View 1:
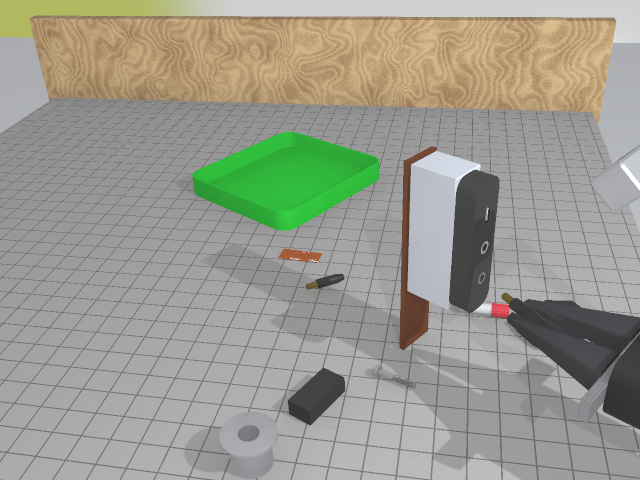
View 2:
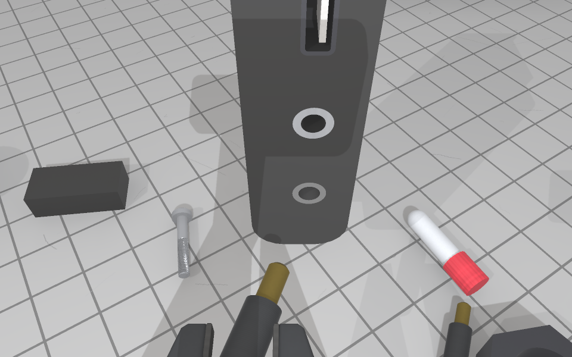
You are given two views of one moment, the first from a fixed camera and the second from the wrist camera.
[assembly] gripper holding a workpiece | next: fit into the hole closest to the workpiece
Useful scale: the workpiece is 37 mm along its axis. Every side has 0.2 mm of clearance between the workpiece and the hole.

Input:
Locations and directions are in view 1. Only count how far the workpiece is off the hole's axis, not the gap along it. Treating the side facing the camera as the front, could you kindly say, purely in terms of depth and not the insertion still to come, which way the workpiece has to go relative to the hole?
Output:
Toward the back
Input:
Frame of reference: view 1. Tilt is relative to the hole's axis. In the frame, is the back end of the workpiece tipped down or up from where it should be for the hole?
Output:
down
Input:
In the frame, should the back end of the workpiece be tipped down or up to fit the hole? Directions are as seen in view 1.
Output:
up
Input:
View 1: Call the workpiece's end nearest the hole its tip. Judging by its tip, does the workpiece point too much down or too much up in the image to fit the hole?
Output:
up
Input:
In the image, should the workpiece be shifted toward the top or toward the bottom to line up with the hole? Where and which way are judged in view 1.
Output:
Toward the top
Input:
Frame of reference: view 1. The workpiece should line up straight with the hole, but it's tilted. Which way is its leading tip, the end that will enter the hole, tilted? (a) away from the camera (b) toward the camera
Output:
a
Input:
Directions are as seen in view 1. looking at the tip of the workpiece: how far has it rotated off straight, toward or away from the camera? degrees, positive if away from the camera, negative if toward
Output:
+16°
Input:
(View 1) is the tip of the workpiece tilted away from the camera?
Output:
yes
